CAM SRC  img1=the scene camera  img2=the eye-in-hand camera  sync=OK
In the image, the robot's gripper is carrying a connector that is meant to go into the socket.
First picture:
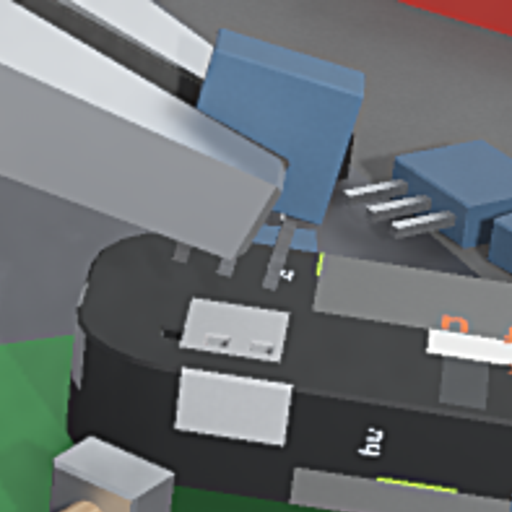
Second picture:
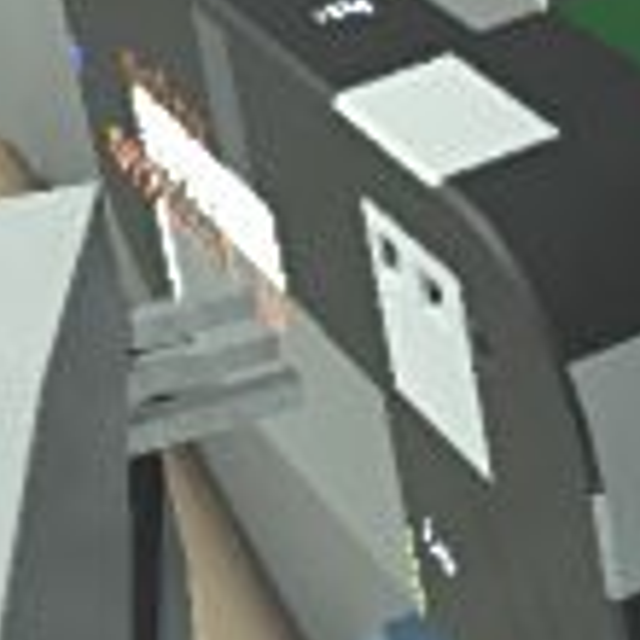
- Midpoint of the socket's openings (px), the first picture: (216, 339)
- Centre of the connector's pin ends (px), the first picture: (224, 272)
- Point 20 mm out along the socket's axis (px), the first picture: (236, 175)
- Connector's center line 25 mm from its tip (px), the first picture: (289, 67)
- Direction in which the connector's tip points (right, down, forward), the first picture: [-0.30, 0.77, 0.56]
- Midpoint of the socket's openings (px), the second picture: (431, 297)
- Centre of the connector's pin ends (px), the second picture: (275, 339)
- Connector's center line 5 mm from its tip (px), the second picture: (181, 365)
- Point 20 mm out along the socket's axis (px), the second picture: (79, 433)
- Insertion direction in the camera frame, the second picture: [0.91, -0.28, 0.30]
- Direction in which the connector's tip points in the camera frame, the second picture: [0.96, -0.23, 0.15]
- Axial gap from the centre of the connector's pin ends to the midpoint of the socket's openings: 8.9 mm
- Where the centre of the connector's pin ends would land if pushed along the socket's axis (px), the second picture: (428, 281)
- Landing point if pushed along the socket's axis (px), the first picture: (215, 343)
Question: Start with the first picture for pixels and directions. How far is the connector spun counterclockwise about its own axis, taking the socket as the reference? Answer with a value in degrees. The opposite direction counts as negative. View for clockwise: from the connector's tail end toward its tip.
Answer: 2
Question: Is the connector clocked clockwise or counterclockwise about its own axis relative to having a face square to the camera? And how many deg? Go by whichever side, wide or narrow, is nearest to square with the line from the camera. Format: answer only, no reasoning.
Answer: Counterclockwise, 3 degrees
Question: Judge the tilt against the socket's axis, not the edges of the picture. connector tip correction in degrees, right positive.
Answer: 10
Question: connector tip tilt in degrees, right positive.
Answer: -10
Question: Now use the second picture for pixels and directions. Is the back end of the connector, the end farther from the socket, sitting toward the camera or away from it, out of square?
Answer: Away from it
